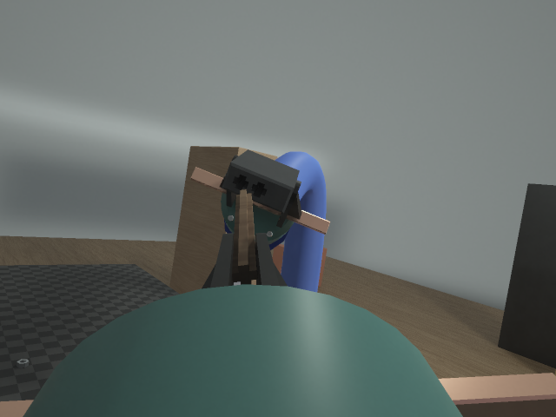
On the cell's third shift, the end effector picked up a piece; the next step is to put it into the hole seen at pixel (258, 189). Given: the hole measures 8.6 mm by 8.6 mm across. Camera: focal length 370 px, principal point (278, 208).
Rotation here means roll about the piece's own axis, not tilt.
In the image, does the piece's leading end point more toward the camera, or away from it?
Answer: away
